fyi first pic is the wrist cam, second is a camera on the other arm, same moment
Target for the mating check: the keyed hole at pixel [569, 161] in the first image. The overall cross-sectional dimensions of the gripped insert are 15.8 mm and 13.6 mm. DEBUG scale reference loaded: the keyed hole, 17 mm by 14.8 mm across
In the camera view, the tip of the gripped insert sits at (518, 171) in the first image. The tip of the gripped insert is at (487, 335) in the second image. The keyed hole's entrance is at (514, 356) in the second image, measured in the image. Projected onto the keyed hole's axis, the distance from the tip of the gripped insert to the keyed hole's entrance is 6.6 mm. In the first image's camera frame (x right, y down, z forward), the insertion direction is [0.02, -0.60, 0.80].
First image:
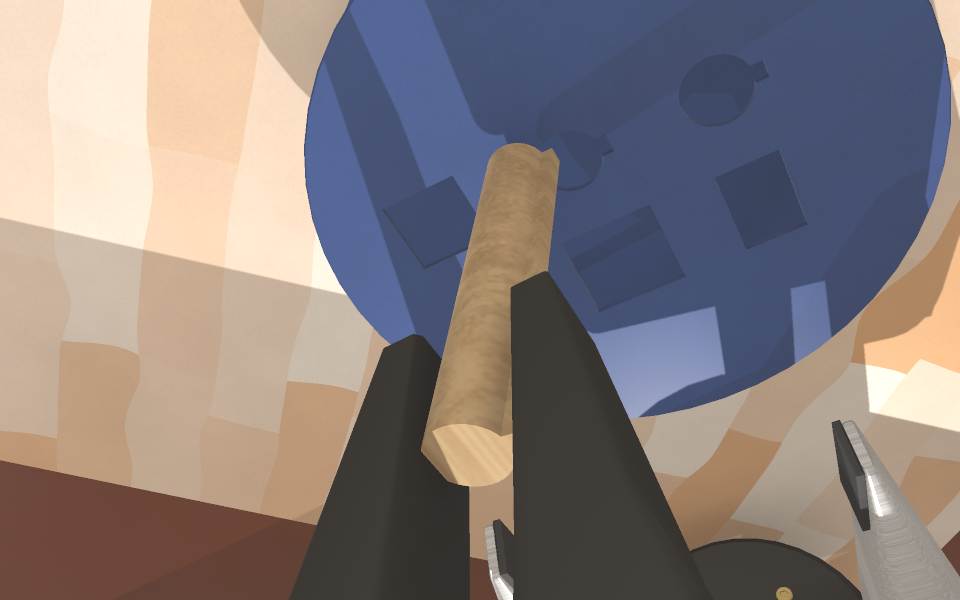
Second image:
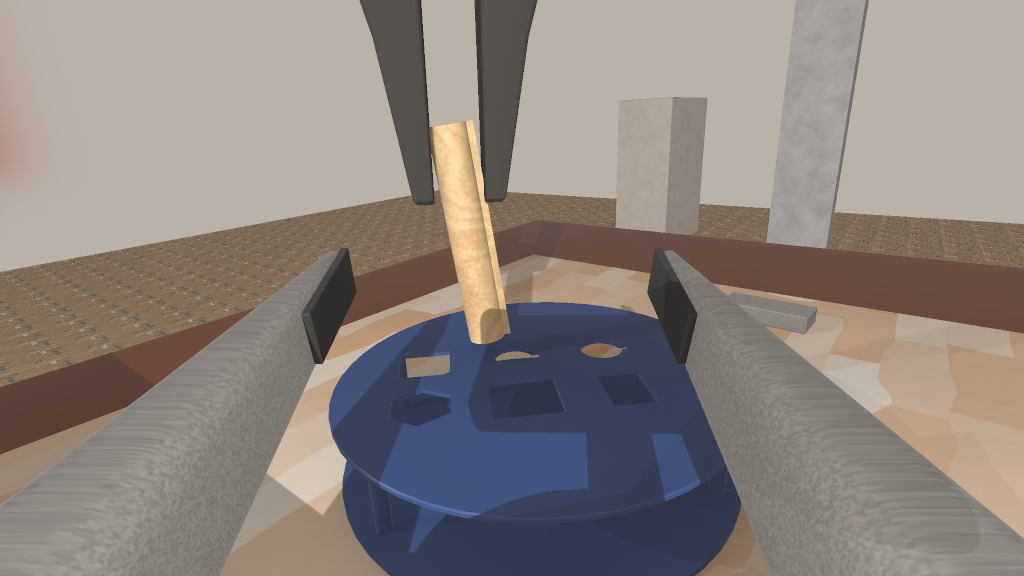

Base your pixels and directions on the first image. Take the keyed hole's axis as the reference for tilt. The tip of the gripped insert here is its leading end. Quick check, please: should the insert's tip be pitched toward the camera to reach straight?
No
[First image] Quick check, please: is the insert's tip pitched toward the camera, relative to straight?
Yes
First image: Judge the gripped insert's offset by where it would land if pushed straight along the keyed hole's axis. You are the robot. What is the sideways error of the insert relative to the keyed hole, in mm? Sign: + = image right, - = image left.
-11.2 mm
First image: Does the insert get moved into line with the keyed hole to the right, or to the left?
right
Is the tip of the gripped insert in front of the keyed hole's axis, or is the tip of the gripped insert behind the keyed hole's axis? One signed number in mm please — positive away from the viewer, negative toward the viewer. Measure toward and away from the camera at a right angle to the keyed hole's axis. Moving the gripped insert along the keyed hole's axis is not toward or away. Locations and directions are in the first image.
-2.2
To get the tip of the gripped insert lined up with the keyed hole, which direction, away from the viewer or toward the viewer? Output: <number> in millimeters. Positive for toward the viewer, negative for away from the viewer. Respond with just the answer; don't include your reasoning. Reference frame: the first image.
-2.2
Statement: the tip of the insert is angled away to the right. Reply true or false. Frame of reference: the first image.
true
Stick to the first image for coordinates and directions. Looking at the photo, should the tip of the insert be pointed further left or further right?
It should be pointed further left.
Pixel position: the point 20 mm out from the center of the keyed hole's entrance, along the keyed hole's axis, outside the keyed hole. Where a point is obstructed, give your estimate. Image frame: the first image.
(575, 206)
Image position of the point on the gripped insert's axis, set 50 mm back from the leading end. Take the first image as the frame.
(491, 323)
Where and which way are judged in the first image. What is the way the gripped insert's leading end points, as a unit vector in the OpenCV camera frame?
[0.13, -0.64, 0.76]
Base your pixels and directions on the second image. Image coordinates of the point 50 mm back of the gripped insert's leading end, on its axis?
(462, 209)
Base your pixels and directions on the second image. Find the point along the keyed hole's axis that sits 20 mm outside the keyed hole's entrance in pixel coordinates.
(512, 307)
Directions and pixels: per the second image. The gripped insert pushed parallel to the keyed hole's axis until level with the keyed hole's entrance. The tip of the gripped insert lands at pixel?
(488, 351)
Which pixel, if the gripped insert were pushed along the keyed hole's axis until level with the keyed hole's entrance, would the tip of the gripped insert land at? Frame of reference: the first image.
(518, 157)
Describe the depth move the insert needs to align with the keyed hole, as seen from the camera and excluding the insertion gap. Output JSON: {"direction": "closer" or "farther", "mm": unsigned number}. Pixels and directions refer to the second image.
{"direction": "closer", "mm": 5.7}
